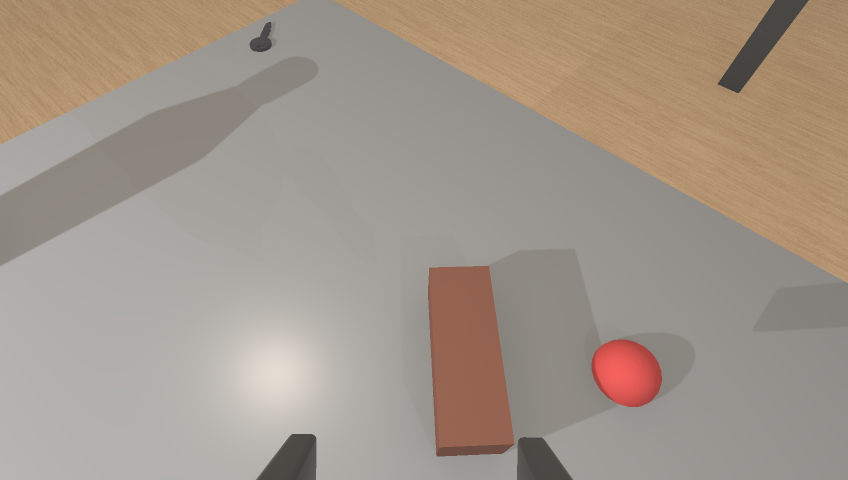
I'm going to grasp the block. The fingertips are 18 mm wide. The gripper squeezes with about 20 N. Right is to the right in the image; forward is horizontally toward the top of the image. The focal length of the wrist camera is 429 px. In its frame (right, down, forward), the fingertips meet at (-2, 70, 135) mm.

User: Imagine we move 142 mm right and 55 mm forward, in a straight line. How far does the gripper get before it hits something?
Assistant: All the way

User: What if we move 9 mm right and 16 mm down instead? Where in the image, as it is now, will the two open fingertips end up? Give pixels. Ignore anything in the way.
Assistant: (350, 467) and (533, 469)

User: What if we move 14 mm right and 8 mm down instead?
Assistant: (363, 464) and (554, 467)

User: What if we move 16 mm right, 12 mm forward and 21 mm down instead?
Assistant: (375, 432) and (545, 435)

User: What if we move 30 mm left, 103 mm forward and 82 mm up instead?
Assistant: (204, 21) and (425, 25)

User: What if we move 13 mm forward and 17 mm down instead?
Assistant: (330, 426) and (503, 428)
